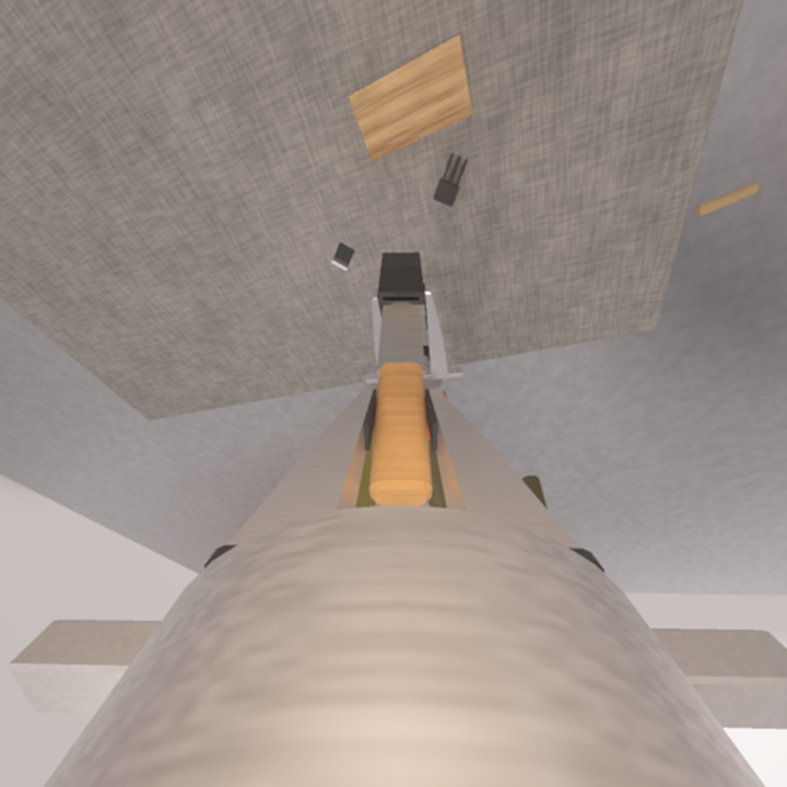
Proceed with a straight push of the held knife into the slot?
Yes. It's lined up and straight, so guide it straight in.
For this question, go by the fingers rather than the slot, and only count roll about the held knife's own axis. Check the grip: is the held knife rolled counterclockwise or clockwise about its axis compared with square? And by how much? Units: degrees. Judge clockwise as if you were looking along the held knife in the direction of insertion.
0°
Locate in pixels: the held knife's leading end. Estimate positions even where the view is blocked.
[401, 302]
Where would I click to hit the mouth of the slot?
[401, 298]
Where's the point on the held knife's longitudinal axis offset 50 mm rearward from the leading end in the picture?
[401, 348]
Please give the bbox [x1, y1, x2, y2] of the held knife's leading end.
[395, 302, 407, 303]
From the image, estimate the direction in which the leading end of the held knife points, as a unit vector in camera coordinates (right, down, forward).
[0.02, -0.69, 0.73]
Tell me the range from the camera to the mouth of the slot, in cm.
21.5 cm
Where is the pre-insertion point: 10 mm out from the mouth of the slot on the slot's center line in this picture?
[401, 306]
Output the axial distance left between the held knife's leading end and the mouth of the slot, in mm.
6 mm
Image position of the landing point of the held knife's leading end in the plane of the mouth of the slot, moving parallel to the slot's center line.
[401, 298]
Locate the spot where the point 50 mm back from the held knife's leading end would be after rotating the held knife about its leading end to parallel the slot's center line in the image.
[401, 348]
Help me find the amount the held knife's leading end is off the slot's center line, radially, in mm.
0 mm
